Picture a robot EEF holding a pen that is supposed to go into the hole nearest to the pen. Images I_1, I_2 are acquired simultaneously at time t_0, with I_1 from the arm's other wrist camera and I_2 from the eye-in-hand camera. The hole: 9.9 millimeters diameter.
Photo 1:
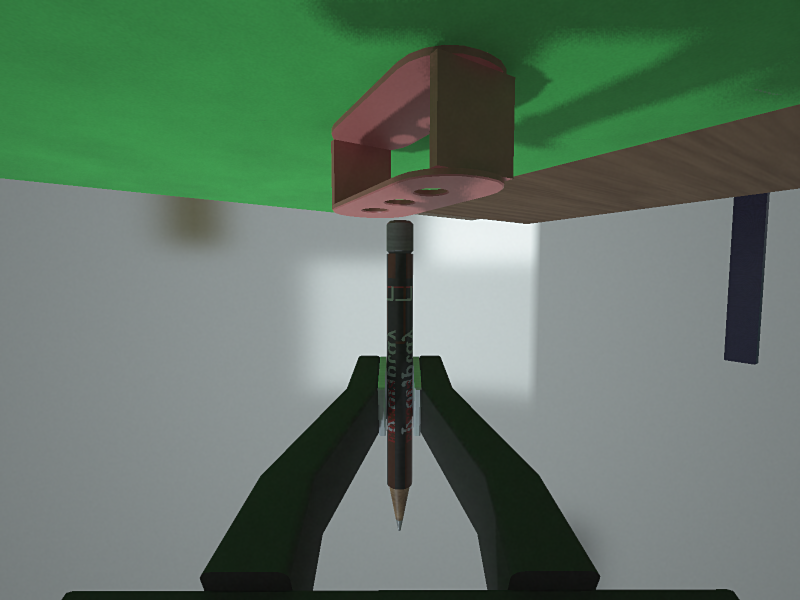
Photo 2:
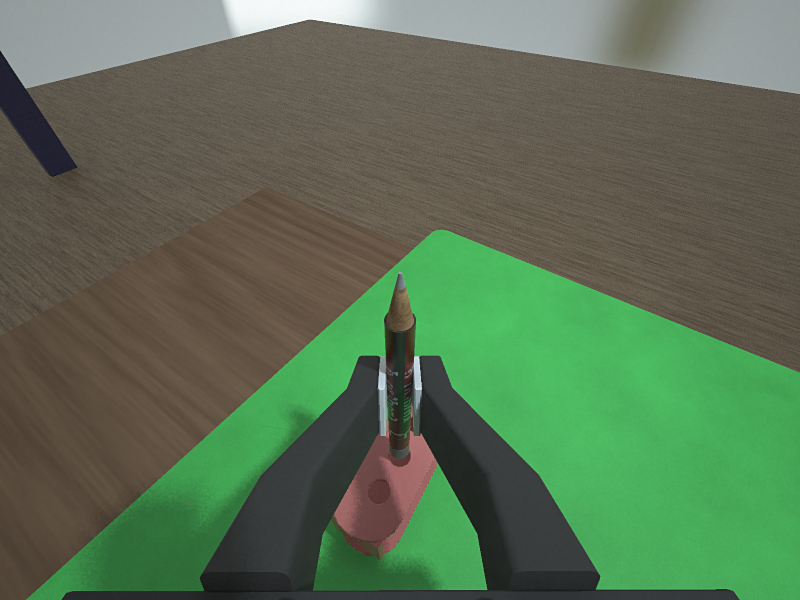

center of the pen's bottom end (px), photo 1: (400, 221)
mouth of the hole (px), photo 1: (399, 202)
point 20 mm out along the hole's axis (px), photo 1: (399, 262)
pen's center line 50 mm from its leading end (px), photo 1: (399, 368)
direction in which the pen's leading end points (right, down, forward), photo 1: [0.00, -1.00, -0.07]
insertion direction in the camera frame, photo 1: [0.00, -1.00, -0.07]
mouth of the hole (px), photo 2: (399, 455)
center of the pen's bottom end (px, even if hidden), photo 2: (399, 449)
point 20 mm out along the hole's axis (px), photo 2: (399, 437)
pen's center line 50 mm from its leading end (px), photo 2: (399, 394)
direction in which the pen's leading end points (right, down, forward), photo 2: [0.00, 0.69, 0.72]
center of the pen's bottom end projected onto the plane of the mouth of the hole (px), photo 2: (399, 455)
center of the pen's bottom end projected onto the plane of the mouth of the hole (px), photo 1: (400, 202)
